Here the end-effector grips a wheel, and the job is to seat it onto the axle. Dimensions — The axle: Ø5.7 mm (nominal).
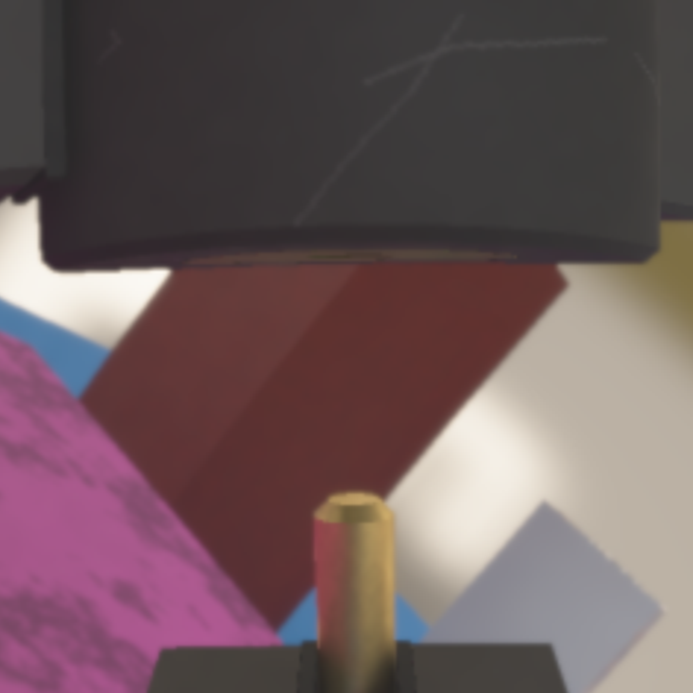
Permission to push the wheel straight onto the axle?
Yes. It's lined up and straight, so guide it straight on.
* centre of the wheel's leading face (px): (349, 256)
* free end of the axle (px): (353, 499)
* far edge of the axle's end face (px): (353, 493)
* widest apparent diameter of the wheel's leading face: 616 px
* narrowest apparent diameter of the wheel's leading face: 29 px
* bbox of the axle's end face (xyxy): [328, 493, 379, 504]
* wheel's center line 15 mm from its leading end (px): (345, 45)
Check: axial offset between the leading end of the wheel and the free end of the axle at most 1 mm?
no
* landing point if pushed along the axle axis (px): (353, 499)
